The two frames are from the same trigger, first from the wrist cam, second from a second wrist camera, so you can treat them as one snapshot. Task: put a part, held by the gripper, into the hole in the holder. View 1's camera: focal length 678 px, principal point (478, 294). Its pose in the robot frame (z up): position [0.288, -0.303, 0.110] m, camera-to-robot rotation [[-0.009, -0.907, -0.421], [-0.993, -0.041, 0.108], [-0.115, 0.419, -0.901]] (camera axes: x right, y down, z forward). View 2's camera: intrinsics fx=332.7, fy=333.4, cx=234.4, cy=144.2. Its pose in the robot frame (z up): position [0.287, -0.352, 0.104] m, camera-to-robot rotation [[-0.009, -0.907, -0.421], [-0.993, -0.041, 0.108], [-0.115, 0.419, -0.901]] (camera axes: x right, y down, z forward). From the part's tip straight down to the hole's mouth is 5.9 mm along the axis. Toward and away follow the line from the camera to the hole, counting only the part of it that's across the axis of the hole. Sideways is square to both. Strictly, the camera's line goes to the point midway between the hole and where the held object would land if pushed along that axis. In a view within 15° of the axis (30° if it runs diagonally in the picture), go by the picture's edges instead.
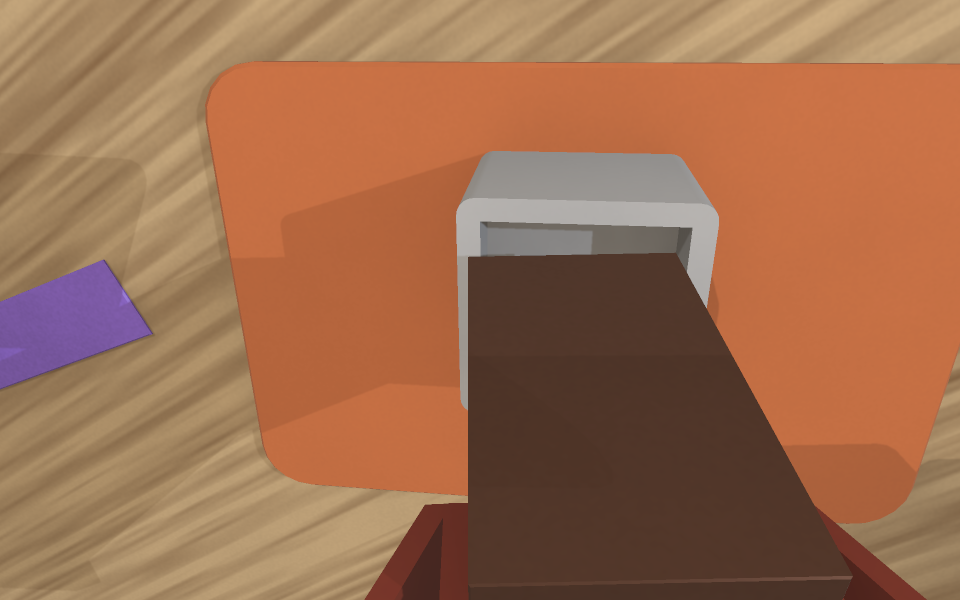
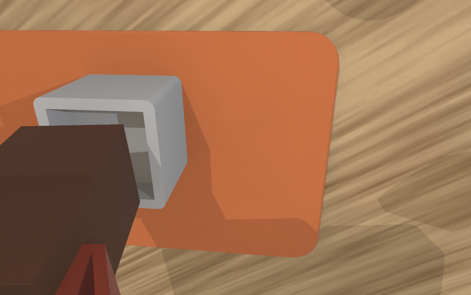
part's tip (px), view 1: (566, 338)
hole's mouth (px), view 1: (579, 318)
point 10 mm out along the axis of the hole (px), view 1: (580, 355)
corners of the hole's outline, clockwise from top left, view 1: (480, 221), (692, 227), (669, 406), (481, 396)
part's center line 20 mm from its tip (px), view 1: (590, 454)
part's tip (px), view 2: (85, 166)
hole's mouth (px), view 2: (102, 156)
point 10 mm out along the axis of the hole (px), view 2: (83, 174)
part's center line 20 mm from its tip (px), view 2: (49, 223)
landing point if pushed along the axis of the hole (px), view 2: (96, 156)
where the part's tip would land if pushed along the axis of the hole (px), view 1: (566, 317)

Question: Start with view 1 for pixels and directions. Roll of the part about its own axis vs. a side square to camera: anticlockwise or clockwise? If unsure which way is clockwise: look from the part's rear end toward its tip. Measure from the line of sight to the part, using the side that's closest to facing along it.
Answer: clockwise

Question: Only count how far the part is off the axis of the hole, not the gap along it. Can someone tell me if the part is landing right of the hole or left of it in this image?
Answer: It's landing left of it.

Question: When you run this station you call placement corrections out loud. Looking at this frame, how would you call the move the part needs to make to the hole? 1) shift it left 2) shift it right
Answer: 2

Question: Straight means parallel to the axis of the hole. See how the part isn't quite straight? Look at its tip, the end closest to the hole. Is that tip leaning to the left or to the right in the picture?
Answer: Left

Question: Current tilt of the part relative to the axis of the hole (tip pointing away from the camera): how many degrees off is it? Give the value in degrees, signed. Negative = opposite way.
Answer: -7

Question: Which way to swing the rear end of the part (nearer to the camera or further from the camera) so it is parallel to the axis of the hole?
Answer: nearer

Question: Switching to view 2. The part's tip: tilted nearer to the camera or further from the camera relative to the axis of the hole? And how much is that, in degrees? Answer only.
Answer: 1 degree further

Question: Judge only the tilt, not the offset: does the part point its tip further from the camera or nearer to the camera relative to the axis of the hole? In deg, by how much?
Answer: 1 degree further
